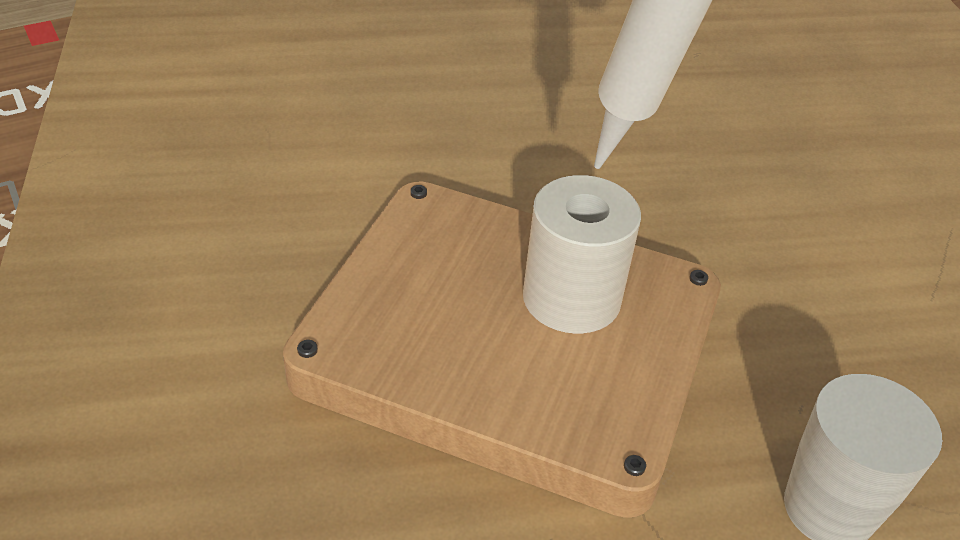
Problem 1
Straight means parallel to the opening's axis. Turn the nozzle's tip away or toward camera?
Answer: toward

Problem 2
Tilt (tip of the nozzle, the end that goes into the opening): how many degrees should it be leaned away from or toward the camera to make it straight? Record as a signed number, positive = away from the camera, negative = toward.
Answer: -18°

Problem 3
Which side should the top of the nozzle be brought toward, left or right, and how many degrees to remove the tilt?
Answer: Left, 8°

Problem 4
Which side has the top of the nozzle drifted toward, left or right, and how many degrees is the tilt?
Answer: Right, 8°

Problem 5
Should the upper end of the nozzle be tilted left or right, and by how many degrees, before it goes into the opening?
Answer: Left, 8 degrees

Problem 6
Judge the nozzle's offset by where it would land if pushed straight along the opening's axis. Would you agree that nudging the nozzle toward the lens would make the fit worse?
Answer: No
